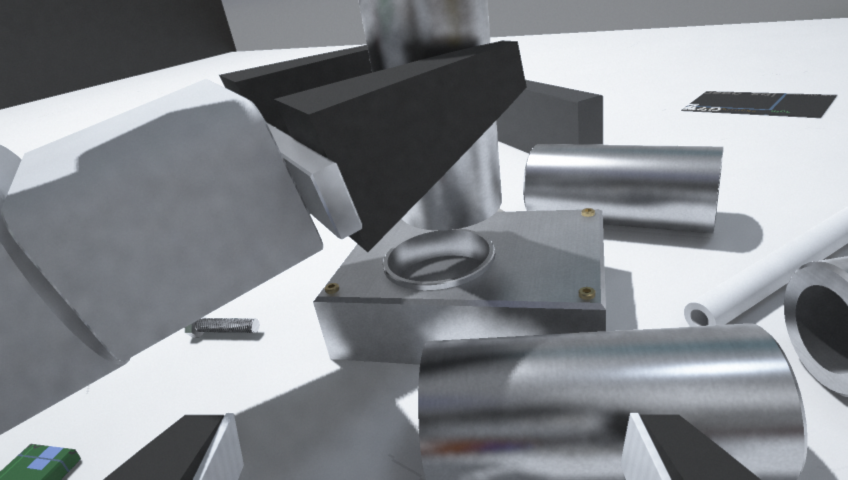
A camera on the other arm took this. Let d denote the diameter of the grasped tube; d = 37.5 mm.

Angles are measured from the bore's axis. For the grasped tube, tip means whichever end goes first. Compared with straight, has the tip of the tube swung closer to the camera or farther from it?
farther
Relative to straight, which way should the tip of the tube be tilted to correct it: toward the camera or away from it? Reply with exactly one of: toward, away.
toward
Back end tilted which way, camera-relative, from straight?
Toward the camera.
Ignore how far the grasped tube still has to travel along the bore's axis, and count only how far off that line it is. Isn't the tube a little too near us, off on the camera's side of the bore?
No
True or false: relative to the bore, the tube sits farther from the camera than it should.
True
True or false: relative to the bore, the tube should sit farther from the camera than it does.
False
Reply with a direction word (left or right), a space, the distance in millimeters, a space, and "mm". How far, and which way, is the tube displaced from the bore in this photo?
right 7 mm
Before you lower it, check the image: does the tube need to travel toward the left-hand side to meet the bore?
Yes
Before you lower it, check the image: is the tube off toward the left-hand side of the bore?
No
